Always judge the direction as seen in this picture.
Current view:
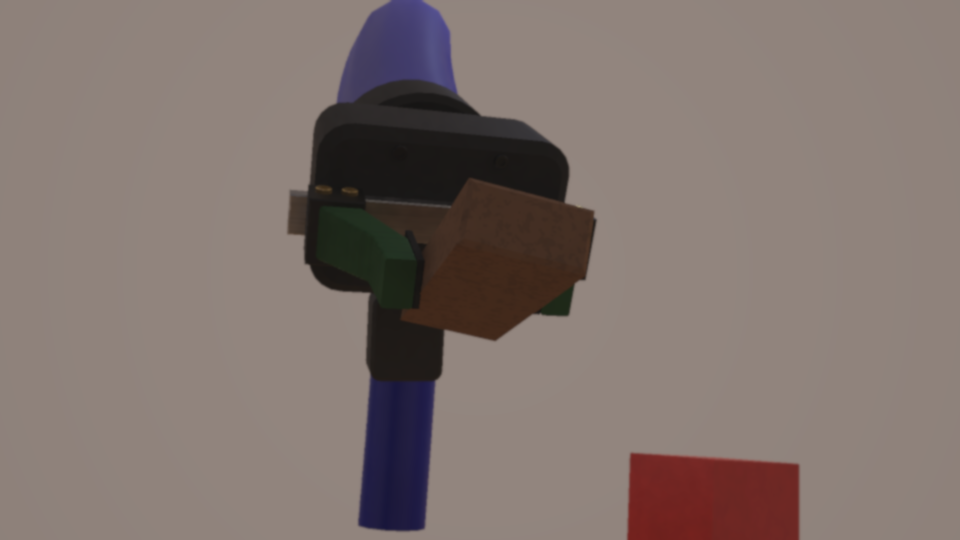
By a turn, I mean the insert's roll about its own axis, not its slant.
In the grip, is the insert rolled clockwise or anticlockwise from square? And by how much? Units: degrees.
11° clockwise
